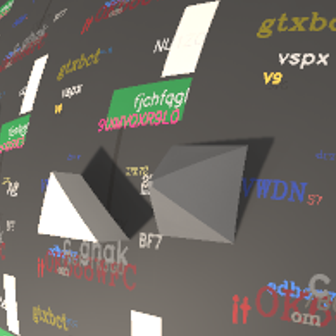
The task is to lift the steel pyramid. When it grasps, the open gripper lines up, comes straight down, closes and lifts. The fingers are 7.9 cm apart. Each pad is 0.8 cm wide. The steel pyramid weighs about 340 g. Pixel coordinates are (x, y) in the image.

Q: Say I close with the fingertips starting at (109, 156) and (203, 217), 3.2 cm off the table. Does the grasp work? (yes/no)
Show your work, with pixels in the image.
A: Way in: clear.
The fingers overlap it by 1.2 cm from their tips.
They meet a corner or a slope.
That's too steep for friction to hold.
Answer: no
